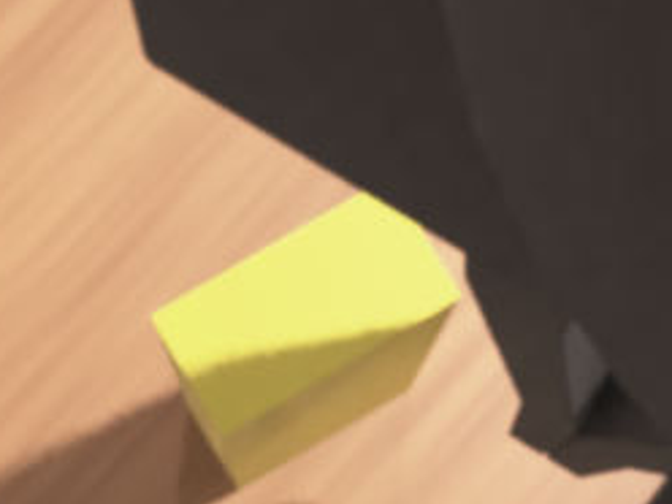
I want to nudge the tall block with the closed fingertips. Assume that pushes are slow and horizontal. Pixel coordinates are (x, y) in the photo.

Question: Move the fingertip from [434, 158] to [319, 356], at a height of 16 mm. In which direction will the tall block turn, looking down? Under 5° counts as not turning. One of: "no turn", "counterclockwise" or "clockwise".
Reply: no turn
